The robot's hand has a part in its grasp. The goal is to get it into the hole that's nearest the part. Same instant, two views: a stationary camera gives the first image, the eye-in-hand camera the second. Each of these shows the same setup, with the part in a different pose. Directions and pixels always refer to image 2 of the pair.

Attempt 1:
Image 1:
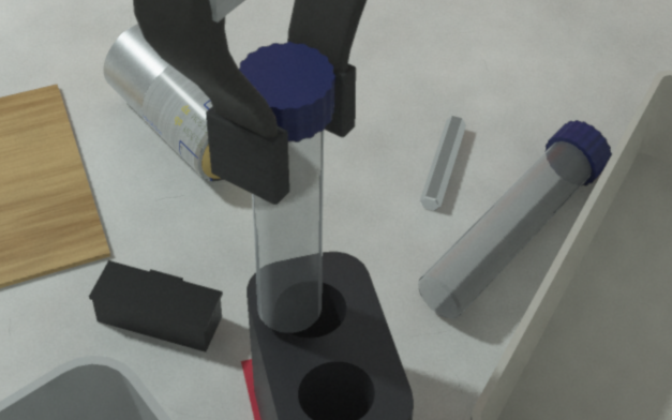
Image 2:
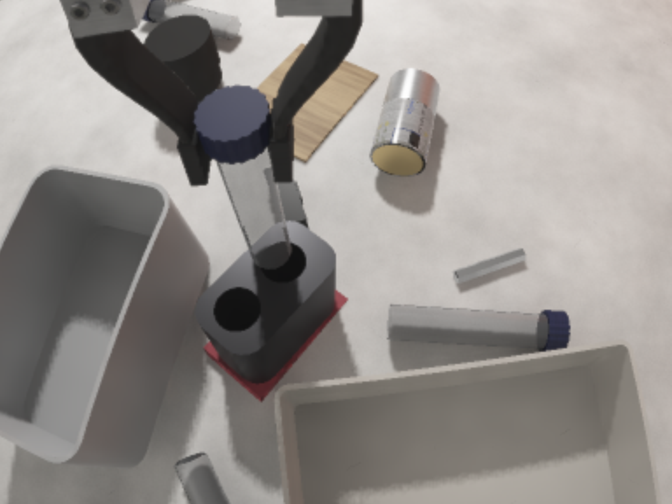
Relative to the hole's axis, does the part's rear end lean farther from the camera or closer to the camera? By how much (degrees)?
2 degrees closer
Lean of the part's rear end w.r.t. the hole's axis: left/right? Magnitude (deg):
3 degrees left
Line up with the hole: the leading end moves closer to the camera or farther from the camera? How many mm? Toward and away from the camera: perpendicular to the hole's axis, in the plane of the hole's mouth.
4.6 mm closer
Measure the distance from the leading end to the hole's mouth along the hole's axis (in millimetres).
3.4

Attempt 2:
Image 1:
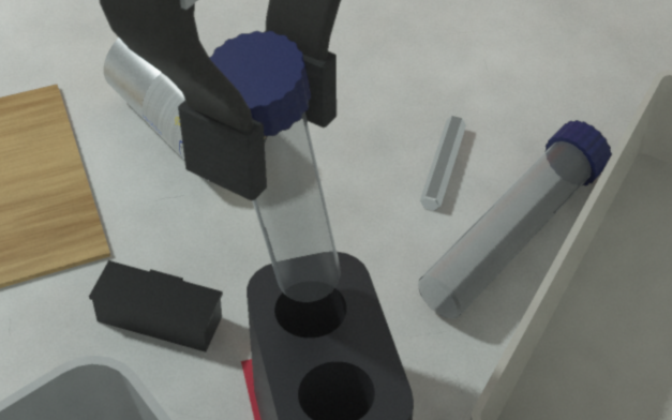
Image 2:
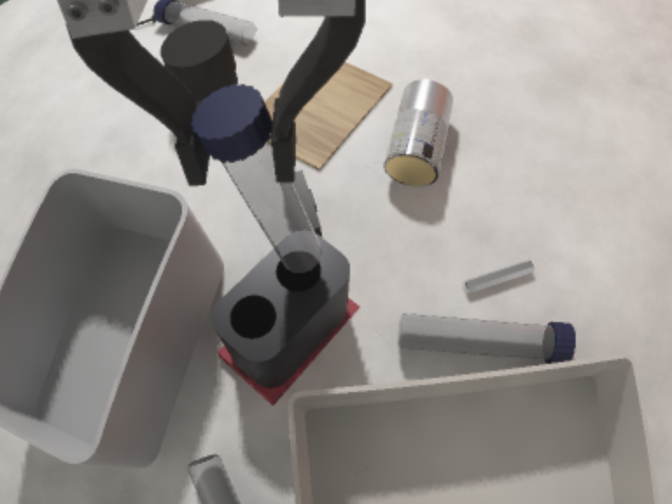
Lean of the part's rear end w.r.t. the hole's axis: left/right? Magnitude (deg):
12 degrees left
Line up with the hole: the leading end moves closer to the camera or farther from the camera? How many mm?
1.6 mm closer
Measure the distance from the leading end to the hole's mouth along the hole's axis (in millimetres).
11.6
